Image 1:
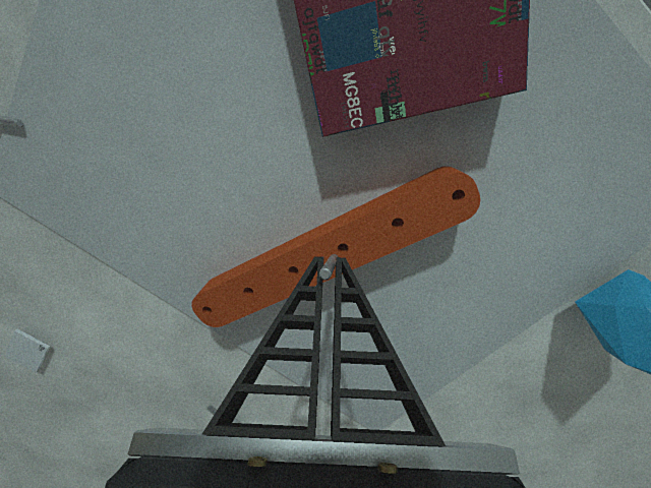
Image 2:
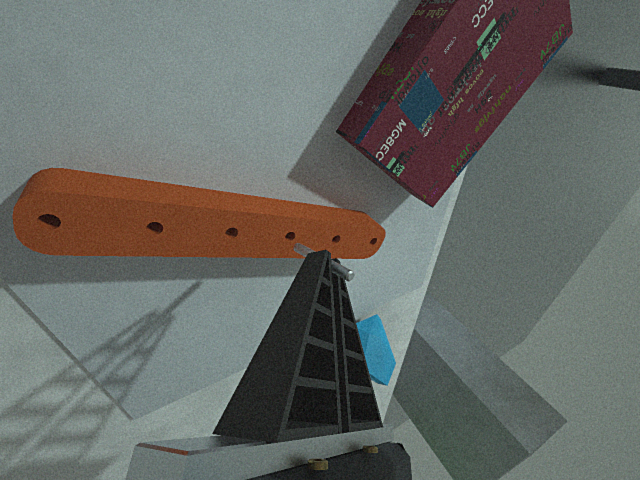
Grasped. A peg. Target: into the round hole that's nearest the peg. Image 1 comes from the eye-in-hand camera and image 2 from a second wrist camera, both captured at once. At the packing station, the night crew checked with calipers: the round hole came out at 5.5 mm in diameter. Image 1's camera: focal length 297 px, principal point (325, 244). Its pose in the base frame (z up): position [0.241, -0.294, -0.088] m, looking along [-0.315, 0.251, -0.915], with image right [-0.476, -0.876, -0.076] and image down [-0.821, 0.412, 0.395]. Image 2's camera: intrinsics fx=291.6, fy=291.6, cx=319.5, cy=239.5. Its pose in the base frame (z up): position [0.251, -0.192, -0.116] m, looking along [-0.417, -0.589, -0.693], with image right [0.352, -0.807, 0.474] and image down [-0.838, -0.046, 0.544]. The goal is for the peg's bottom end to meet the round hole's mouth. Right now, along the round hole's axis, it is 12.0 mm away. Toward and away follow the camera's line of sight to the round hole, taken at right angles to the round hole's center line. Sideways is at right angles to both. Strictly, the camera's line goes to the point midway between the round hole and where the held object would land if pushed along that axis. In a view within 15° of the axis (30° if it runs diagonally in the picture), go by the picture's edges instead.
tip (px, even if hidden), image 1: (334, 258)
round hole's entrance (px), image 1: (342, 248)
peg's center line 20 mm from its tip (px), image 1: (329, 266)
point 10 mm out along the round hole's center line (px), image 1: (342, 257)
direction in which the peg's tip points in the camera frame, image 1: [0.12, -0.11, 0.99]
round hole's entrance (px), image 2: (290, 236)
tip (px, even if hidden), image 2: (296, 246)
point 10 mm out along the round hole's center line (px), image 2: (299, 248)
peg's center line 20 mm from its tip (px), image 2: (325, 262)
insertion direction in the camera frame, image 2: [-0.47, -0.54, 0.69]
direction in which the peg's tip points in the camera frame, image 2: [-0.63, -0.29, 0.72]
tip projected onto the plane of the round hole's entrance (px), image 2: (285, 232)
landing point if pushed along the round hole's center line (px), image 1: (335, 247)

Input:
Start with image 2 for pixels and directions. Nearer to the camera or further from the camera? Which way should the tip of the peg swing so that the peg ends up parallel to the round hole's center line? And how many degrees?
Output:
6 deg nearer

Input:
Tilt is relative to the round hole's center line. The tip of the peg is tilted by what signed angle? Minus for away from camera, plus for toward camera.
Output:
-6°

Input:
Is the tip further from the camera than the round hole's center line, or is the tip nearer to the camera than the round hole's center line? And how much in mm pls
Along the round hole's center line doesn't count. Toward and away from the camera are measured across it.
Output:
3.7 mm nearer

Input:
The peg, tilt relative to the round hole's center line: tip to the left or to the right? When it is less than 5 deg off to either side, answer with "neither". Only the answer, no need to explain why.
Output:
left

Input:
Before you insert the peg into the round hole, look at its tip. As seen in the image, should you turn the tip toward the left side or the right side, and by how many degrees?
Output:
The right side, 16 degrees

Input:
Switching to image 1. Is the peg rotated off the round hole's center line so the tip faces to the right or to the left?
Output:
right

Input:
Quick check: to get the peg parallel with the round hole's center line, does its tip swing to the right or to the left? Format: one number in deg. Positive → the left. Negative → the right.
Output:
4
